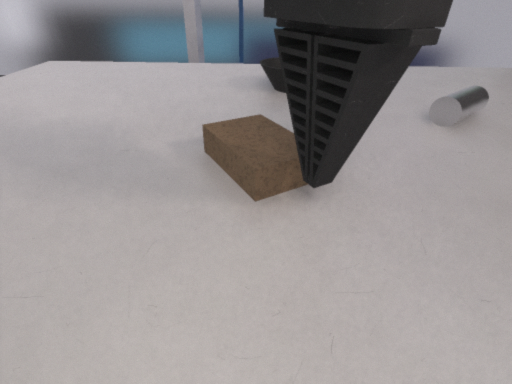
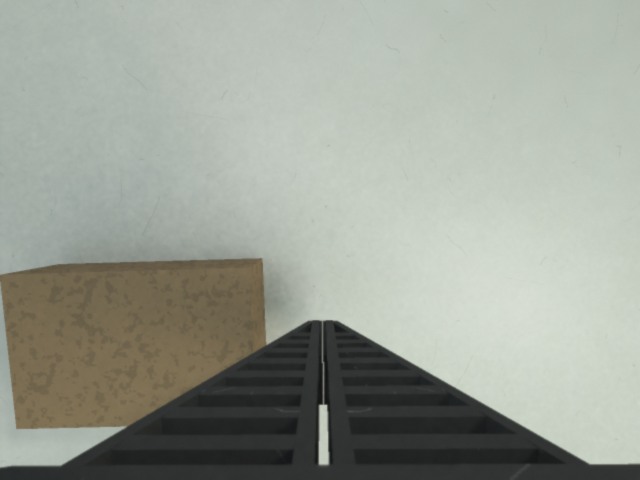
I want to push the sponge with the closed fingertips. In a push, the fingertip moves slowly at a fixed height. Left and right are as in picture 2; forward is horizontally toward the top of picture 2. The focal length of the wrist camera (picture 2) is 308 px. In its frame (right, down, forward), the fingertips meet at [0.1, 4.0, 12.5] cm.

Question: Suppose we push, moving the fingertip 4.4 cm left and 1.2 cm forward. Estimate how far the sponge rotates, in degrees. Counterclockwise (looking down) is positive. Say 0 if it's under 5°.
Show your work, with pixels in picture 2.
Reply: The push goes from [322, 338] to [212, 310].
In picture 2, it goes mostly left.
The center of mass is at [149, 336]. Projected to the push's height, it's at [136, 345].
The push's line passes above the center of mass.
Pushing left, above the center of mass, turns it counterclockwise.
Answer: 7

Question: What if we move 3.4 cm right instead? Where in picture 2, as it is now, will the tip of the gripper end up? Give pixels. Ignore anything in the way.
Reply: [406, 339]

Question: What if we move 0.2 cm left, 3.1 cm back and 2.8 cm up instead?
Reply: [315, 466]

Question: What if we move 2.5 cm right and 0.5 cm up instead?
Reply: [385, 343]

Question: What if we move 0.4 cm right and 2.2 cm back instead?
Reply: [332, 390]

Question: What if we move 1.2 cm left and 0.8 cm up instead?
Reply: [292, 347]
